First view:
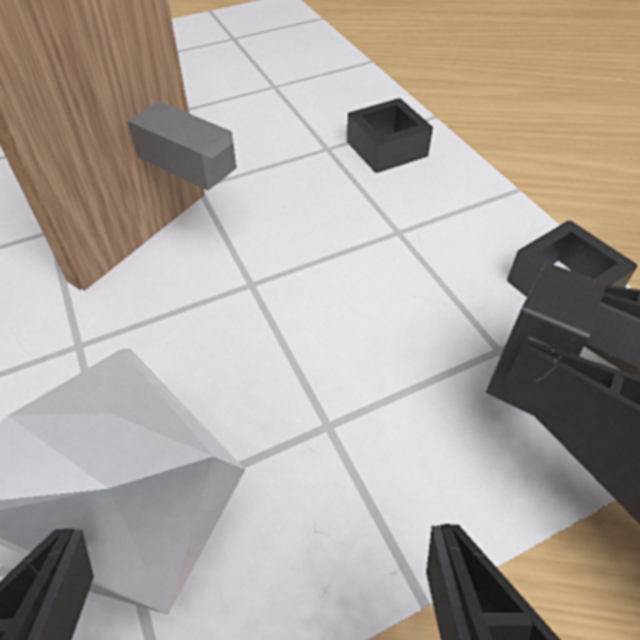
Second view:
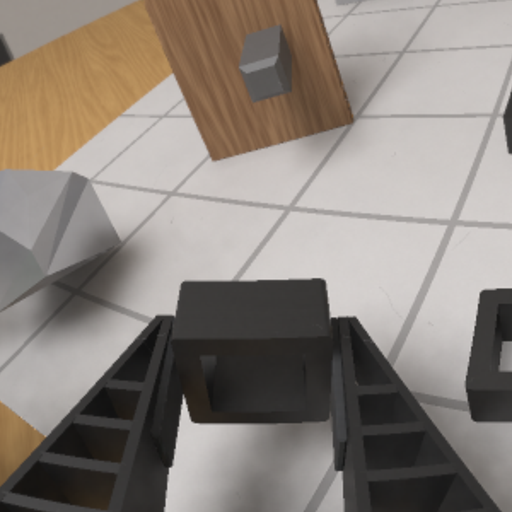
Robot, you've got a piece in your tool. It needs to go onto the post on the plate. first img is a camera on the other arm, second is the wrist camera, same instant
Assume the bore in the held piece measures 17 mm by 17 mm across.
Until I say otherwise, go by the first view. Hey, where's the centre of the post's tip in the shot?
[225, 163]
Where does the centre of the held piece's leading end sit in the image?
[515, 326]
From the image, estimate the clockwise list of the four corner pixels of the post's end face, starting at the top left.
[212, 158], [233, 142], [237, 168], [216, 184]
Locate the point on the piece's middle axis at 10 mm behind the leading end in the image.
[558, 344]
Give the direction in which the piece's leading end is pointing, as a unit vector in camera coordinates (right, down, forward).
[-0.84, -0.38, 0.39]
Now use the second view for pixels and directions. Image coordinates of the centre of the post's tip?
[264, 82]
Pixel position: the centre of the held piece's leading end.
[256, 327]
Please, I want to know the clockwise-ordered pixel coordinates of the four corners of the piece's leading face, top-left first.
[179, 279], [326, 276], [323, 365], [197, 368]
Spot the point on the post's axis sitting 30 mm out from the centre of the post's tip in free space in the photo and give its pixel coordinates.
[259, 129]
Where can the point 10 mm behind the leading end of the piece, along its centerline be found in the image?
[256, 368]
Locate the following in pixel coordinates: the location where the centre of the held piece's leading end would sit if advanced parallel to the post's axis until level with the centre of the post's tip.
[273, 109]
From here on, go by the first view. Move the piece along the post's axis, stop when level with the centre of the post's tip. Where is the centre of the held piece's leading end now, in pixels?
[228, 191]
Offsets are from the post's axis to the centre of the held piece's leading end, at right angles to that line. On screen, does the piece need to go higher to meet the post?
Yes
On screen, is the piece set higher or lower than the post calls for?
lower
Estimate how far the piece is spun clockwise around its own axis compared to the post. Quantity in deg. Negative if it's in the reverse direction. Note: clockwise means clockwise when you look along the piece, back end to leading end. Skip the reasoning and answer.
17
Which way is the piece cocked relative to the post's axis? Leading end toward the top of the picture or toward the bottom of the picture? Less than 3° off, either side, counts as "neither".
neither
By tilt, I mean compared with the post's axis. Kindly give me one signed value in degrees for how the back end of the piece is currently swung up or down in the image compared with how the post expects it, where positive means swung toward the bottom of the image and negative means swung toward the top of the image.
-2°
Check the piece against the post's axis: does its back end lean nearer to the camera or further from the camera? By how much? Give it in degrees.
1° further
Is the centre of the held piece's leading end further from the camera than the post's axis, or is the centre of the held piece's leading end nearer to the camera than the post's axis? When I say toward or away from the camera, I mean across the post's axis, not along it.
further
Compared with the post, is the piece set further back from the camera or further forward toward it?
Further back
